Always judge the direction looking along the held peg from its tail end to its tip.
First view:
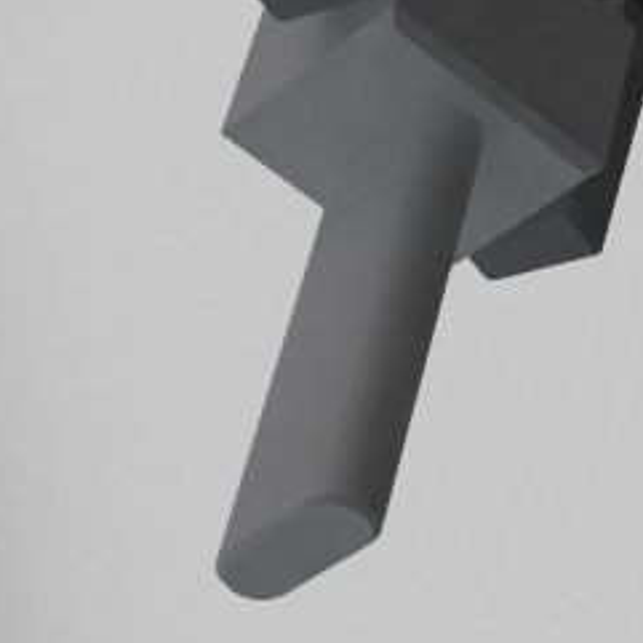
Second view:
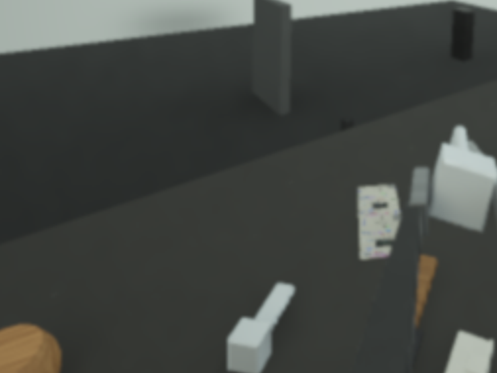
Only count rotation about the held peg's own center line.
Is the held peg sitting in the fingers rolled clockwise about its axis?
yes
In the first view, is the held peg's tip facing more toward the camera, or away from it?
toward
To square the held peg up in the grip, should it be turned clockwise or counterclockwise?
counterclockwise
